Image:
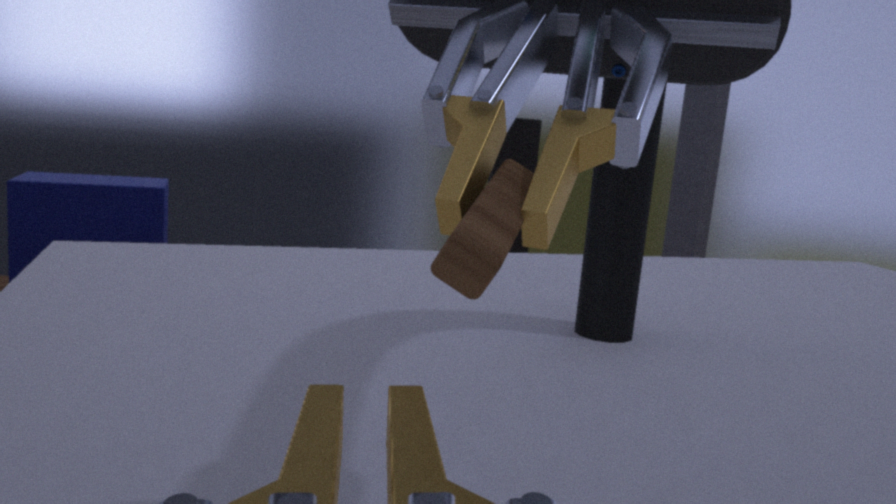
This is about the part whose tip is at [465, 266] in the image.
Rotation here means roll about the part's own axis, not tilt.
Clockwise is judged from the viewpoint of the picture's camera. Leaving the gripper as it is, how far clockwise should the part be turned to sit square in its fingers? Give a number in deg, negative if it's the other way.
-29

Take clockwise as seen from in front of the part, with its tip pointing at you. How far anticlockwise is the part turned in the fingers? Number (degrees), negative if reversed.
-29

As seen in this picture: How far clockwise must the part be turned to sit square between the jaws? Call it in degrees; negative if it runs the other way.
-29
